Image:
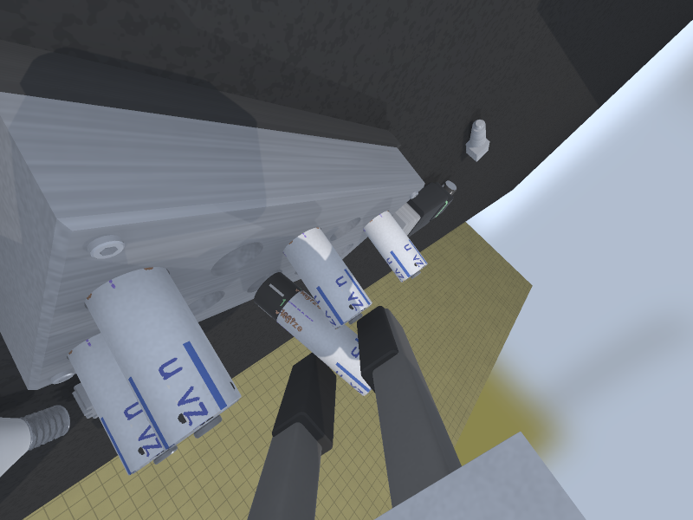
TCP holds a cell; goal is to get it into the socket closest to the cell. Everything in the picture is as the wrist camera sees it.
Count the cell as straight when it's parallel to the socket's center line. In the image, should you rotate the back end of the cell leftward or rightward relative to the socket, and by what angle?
Leftward, 16°

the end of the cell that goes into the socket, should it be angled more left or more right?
right

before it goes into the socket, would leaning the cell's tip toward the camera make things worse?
no

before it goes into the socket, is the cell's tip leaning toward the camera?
no
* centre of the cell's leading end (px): [267, 286]
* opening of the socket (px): [265, 281]
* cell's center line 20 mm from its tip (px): [309, 321]
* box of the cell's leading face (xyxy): [253, 271, 281, 302]
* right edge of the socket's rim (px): [282, 270]
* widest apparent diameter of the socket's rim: 41 px
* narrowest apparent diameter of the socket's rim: 9 px
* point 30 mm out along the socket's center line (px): [309, 350]
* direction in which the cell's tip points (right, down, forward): [-0.78, -0.60, 0.19]
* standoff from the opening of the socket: 0.3 cm
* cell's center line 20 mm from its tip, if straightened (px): [297, 333]
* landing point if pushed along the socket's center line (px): [263, 280]
